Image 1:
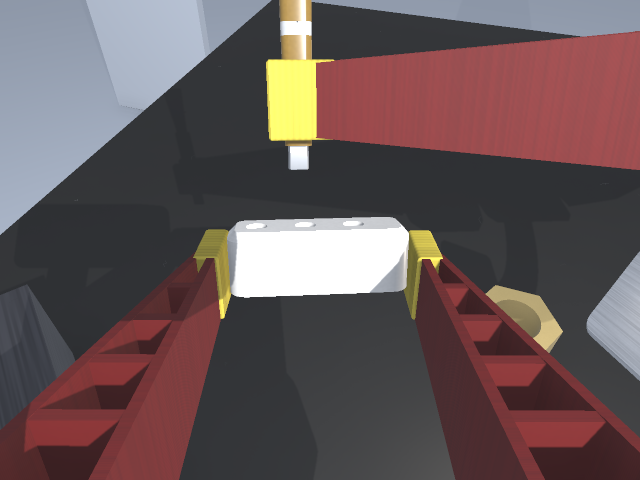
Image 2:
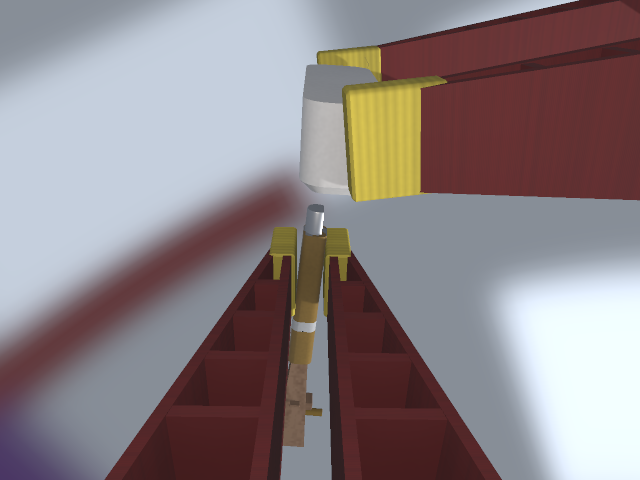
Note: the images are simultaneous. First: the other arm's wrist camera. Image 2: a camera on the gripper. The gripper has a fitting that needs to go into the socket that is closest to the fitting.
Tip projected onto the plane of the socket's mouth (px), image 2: (321, 151)
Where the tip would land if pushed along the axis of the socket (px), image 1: (299, 221)
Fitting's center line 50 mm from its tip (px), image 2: (297, 370)
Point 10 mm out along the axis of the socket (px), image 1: (304, 185)

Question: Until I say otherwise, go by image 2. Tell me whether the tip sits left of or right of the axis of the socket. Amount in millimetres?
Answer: Left, 3.3 mm

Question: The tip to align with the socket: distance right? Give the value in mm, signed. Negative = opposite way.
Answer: 3.3
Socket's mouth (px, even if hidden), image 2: (336, 154)
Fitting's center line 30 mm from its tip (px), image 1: (296, 39)
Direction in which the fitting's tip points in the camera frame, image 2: [0.11, -0.88, -0.45]
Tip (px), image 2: (318, 208)
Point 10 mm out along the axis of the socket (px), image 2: (333, 196)
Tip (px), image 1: (298, 169)
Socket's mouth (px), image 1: (305, 225)

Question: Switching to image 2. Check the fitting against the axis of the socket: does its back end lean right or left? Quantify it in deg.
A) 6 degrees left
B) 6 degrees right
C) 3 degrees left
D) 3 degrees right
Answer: C

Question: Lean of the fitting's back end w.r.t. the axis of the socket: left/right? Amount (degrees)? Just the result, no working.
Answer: Left, 3 degrees

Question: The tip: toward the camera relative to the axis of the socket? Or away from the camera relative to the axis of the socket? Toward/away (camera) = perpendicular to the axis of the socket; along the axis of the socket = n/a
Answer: Away

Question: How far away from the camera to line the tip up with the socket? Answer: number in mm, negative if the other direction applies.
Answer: -1.1

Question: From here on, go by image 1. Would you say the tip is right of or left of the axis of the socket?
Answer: Left
